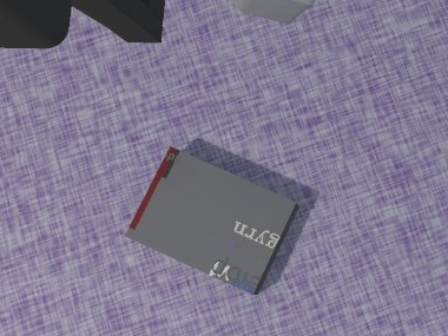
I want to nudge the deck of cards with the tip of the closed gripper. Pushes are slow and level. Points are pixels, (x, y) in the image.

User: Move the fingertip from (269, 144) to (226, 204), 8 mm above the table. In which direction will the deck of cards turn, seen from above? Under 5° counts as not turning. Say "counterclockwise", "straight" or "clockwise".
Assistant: straight

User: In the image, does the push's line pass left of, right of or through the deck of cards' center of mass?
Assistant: Through it

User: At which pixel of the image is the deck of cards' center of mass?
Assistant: (214, 220)
